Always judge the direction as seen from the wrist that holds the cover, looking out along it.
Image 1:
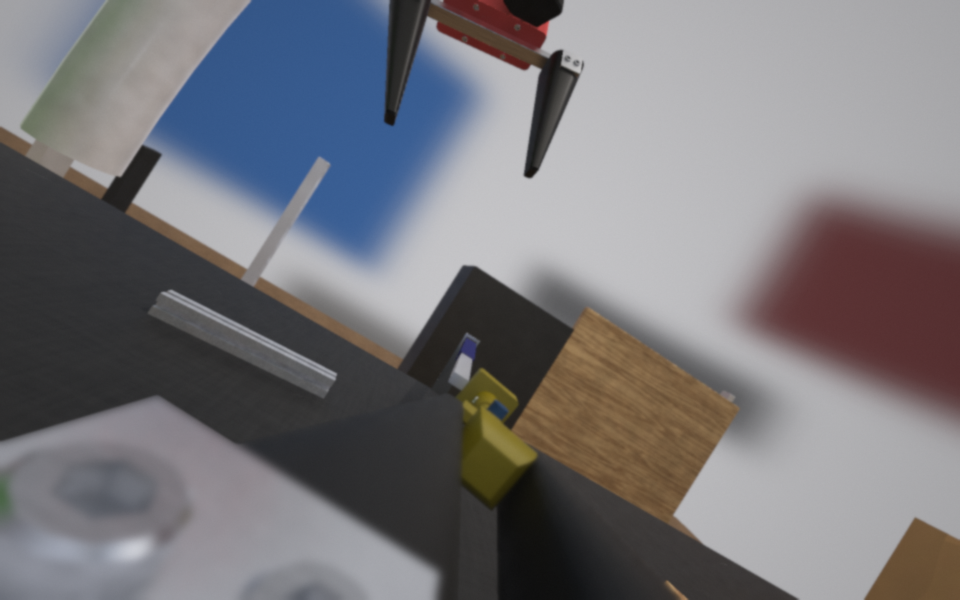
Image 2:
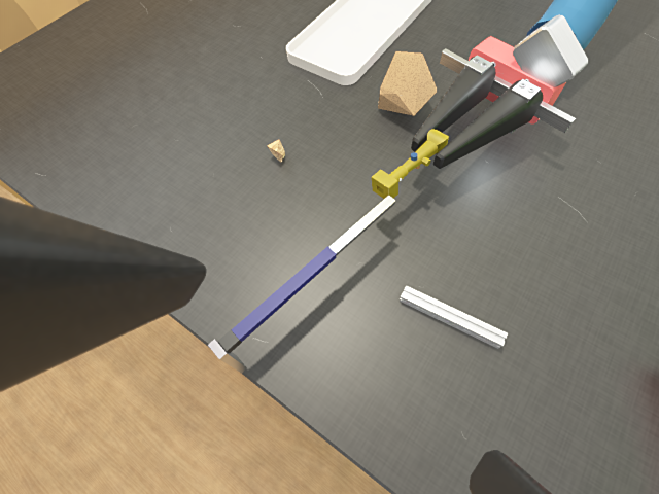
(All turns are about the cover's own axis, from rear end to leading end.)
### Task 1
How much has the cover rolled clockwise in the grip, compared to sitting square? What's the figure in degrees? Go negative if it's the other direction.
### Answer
8

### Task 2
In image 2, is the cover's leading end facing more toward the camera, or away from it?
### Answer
toward

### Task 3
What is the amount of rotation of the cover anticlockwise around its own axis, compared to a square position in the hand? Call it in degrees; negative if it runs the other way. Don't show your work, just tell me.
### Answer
-8
